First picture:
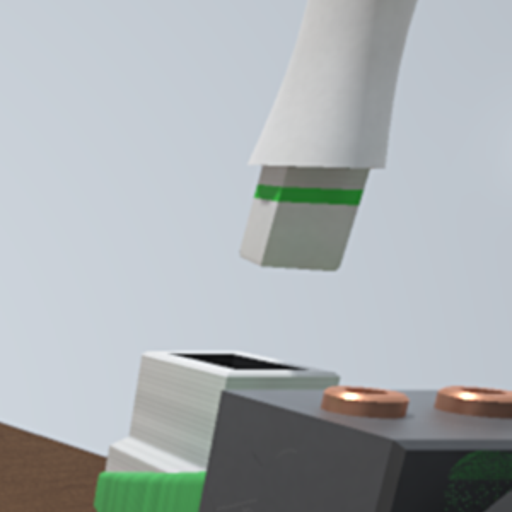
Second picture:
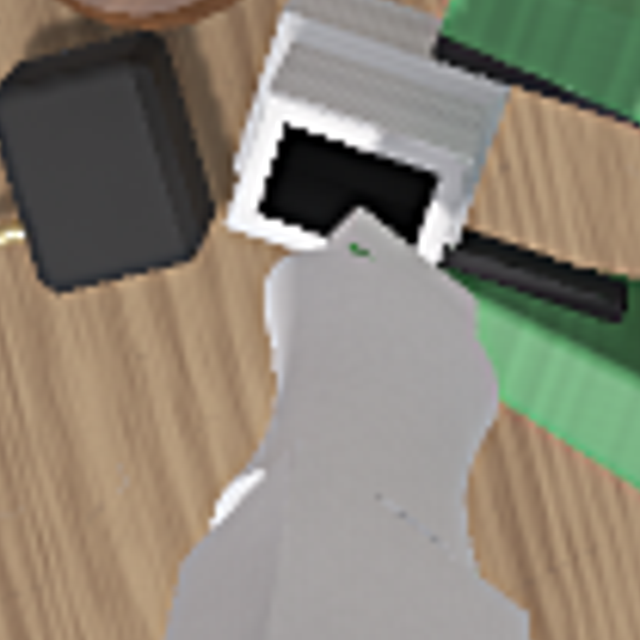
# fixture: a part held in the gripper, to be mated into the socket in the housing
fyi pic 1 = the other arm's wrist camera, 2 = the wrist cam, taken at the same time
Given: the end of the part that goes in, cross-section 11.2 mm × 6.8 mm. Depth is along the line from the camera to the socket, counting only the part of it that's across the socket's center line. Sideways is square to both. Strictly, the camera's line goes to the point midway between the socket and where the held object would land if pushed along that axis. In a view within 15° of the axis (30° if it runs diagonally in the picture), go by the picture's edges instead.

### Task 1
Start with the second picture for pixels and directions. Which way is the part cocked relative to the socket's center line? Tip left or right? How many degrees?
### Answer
left, 5°

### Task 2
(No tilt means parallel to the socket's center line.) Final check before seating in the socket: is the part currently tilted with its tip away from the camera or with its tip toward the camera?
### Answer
It is tilted with its tip 2° away from the camera.

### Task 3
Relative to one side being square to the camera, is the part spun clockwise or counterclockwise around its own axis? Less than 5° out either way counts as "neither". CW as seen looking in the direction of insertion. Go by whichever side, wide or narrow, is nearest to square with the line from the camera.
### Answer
clockwise

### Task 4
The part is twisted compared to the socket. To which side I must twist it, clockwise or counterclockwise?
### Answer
Counterclockwise

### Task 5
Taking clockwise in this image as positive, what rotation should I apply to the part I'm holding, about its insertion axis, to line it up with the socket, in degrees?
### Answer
-23°

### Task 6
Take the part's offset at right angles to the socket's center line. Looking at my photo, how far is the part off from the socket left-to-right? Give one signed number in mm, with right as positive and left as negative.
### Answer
+4.9 mm

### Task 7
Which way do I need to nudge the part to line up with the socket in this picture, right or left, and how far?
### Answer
Left, 4.9 mm
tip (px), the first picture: (285, 263)
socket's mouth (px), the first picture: (234, 361)
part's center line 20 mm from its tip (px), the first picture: (343, 61)
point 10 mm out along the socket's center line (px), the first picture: (250, 274)
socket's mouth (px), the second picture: (347, 194)
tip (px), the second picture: (388, 281)
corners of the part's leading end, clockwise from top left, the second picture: (360, 206), (473, 295), (415, 355), (303, 267)
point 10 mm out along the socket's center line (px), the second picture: (326, 252)
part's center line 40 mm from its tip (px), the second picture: (353, 609)
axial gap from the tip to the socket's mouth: 11.4 mm
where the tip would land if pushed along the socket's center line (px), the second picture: (407, 213)
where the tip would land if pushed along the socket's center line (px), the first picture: (264, 367)
